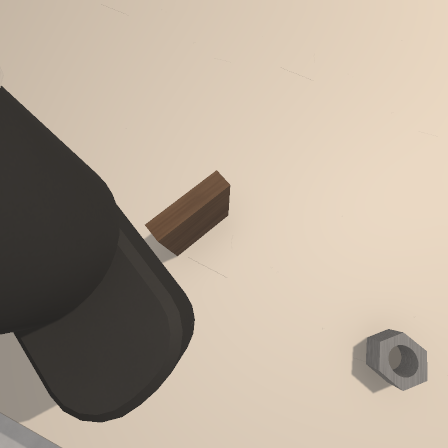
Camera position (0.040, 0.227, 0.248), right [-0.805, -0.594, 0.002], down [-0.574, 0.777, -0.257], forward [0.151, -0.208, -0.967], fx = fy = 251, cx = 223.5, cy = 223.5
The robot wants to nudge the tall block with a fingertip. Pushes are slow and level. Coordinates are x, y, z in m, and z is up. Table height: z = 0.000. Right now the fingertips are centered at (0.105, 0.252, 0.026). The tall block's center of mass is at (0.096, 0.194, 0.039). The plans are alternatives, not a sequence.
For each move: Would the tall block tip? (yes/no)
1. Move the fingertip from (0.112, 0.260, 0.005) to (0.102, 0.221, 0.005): no
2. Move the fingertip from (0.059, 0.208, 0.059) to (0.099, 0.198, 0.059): yes
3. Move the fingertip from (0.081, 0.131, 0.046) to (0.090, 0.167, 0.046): no
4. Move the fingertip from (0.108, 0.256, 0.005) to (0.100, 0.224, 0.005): no
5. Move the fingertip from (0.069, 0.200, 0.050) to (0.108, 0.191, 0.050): yes
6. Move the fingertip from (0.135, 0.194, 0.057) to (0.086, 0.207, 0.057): yes
